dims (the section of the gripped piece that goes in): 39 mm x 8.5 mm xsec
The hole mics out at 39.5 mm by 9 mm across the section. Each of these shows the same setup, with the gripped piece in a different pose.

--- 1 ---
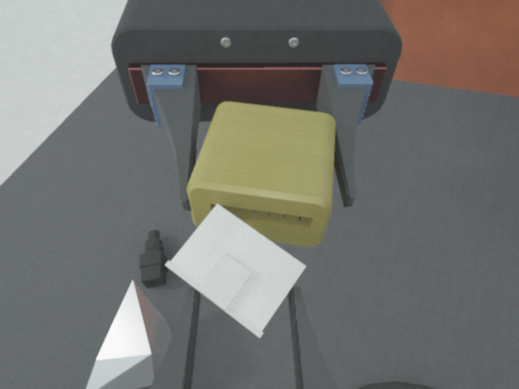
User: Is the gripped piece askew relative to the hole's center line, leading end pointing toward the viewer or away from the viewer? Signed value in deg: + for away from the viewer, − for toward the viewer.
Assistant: -21
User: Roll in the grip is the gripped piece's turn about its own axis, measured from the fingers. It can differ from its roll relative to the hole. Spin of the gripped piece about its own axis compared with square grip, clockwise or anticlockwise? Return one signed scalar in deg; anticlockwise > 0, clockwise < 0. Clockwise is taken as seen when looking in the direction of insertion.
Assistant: 3
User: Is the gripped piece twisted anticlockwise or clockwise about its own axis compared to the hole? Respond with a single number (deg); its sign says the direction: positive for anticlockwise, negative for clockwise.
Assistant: -7
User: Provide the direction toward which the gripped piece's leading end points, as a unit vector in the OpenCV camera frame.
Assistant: [0.59, -0.77, 0.27]

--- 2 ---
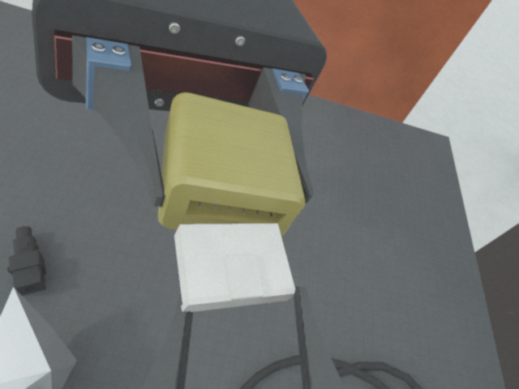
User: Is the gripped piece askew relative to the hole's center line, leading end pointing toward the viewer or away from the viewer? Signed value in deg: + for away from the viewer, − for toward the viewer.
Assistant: -10
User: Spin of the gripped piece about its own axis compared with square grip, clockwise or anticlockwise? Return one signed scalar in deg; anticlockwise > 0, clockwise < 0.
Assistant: -22
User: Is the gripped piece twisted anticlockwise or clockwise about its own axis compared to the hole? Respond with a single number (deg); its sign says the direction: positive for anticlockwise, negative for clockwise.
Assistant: -1
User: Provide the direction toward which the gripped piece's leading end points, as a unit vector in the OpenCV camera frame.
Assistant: [-0.22, -0.86, 0.46]

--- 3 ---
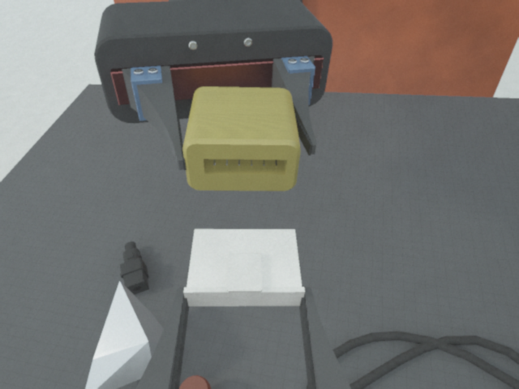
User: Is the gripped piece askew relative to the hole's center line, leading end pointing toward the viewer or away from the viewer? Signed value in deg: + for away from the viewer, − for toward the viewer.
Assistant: 0
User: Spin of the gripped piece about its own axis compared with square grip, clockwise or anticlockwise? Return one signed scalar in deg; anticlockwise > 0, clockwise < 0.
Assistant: 0
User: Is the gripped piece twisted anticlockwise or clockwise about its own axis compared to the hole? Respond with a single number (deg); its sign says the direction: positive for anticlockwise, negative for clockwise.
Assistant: 0
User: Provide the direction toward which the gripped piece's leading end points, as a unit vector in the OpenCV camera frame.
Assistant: [-0.03, -0.70, 0.71]

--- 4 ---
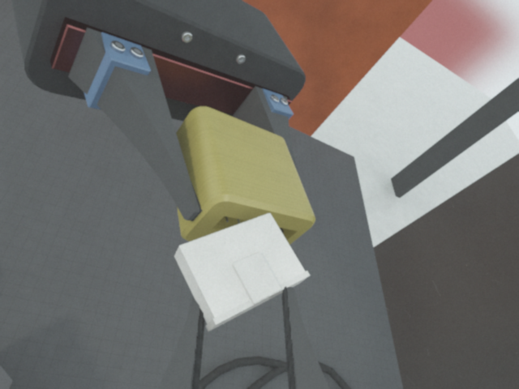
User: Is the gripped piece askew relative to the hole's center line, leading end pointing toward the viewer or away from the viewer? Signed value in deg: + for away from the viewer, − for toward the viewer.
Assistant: -15
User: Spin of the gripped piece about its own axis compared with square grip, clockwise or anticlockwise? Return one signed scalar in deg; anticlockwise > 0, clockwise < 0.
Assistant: -23
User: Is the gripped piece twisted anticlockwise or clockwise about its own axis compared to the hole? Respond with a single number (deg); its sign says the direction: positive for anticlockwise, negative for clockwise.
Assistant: 18
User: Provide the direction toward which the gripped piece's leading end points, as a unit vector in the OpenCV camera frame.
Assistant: [-0.49, -0.82, 0.30]

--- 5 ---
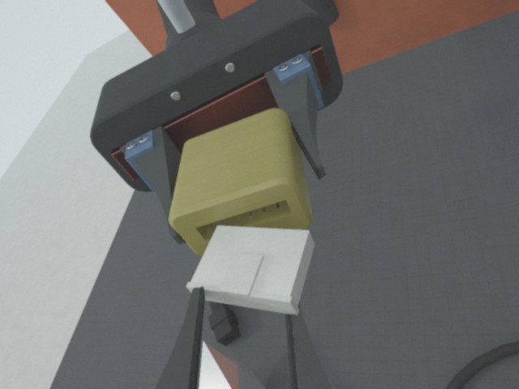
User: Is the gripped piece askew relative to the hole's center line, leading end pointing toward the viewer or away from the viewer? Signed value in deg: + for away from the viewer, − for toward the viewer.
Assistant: -8
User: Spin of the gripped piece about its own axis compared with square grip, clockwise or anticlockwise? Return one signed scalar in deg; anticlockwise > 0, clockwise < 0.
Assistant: 23
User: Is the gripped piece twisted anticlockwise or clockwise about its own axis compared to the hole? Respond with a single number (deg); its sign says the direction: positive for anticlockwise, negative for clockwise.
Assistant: -3
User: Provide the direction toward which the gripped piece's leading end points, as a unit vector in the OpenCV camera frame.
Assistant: [0.31, -0.75, 0.58]

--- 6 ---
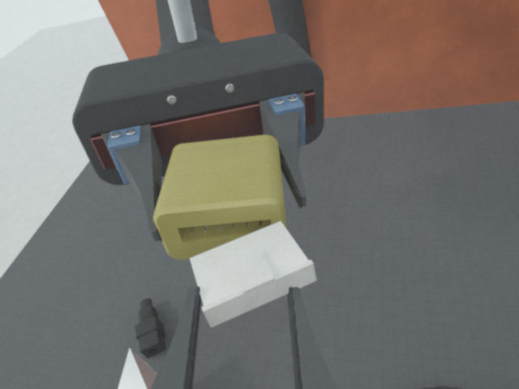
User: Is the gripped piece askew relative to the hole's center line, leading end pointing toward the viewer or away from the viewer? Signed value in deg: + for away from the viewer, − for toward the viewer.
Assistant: 11
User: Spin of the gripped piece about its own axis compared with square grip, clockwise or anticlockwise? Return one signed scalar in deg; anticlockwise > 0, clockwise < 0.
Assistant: 15
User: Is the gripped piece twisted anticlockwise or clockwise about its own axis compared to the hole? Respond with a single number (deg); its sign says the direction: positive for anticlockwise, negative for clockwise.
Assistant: 5
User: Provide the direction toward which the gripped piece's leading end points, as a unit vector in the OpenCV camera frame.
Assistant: [-0.34, -0.49, 0.80]

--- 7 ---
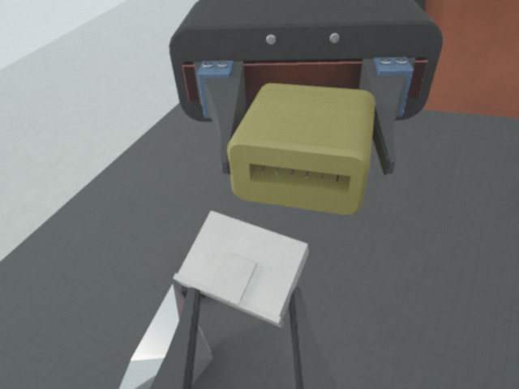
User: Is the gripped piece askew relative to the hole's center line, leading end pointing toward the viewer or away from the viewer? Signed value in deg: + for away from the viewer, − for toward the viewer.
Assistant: -24
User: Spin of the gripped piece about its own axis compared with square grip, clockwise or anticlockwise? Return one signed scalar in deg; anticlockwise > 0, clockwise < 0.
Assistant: 13
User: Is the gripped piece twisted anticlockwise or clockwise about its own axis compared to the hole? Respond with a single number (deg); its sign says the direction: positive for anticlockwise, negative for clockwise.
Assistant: 0
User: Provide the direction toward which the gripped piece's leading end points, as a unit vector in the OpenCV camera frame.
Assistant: [0.40, -0.84, 0.36]

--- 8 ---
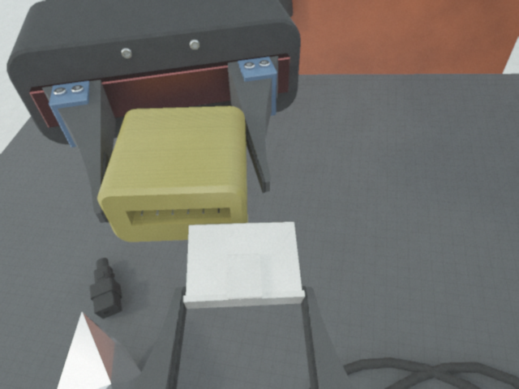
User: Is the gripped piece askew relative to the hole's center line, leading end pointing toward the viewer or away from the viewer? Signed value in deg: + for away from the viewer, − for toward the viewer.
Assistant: -11
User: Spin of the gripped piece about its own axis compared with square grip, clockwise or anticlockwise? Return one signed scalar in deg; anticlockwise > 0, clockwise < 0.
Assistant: 0
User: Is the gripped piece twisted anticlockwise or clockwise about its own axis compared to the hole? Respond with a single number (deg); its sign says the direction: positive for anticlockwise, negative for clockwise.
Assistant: -3
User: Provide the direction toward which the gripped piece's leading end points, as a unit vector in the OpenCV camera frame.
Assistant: [-0.06, -0.87, 0.50]
